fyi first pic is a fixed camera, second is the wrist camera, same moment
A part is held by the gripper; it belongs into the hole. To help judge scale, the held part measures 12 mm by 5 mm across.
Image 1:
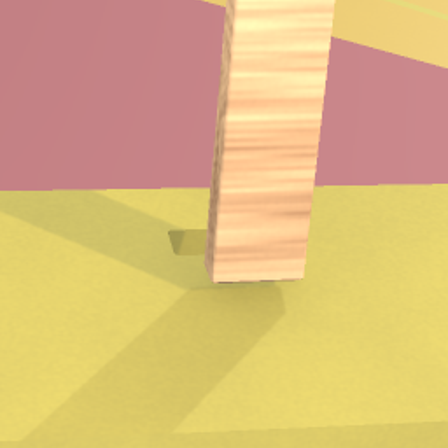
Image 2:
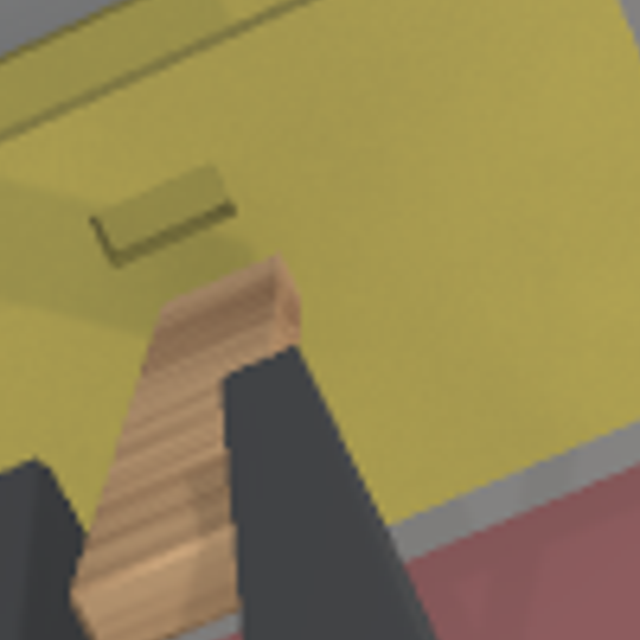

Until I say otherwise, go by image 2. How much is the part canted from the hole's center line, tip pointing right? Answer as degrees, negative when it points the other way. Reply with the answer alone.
3

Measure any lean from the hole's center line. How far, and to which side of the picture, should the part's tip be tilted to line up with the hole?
3° to the left

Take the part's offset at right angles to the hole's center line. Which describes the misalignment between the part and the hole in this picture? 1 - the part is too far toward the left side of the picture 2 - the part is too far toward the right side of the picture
2

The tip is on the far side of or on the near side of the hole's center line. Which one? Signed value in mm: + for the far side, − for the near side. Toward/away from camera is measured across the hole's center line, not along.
8

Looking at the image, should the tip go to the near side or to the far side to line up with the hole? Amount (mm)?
near side, 8 mm

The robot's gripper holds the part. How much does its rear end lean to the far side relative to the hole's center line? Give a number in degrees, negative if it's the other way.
-6

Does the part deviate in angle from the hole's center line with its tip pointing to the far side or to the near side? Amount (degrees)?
far side, 6 degrees
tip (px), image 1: [253, 274]
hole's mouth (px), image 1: [218, 241]
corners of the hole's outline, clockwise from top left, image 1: [167, 230], [260, 228], [269, 253], [174, 255]
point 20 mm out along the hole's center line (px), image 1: [236, 112]
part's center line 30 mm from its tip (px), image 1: [274, 57]
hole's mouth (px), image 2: [162, 215]
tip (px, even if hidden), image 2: [231, 302]
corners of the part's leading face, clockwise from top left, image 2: [167, 306], [277, 258], [296, 297], [185, 345]
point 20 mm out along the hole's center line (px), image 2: [162, 281]
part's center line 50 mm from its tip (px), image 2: [203, 450]
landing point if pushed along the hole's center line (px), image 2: [231, 295]
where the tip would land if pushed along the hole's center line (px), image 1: [251, 285]

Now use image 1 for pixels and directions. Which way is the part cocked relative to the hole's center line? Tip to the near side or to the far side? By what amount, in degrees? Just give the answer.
near side, 6 degrees
